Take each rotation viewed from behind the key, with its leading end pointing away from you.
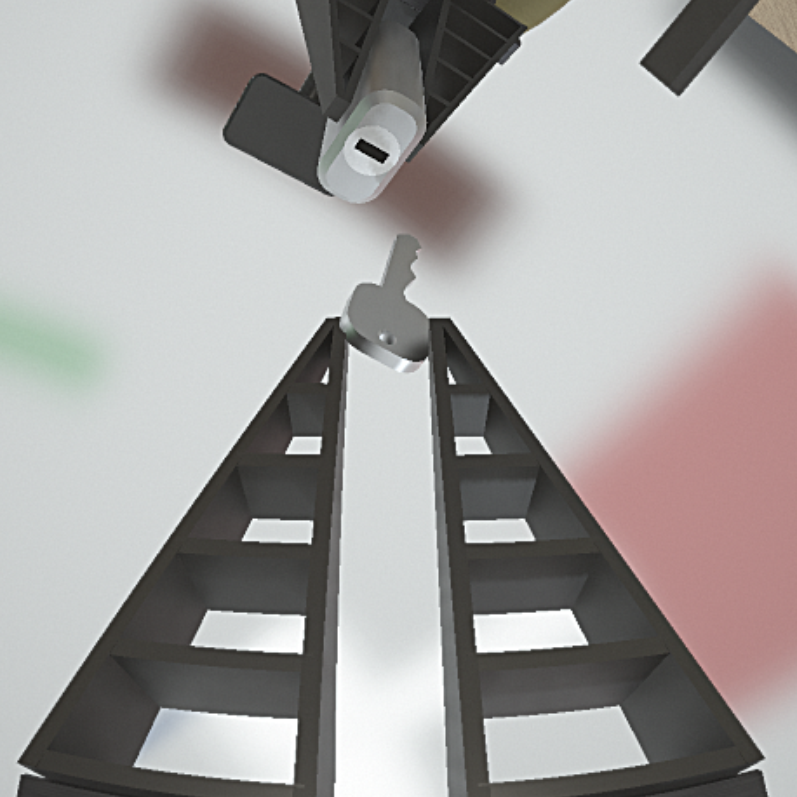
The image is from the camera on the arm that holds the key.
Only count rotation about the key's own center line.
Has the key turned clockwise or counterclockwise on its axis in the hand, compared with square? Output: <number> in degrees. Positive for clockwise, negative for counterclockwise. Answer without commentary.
29
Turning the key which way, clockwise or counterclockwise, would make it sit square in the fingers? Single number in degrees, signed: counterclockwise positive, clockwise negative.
29
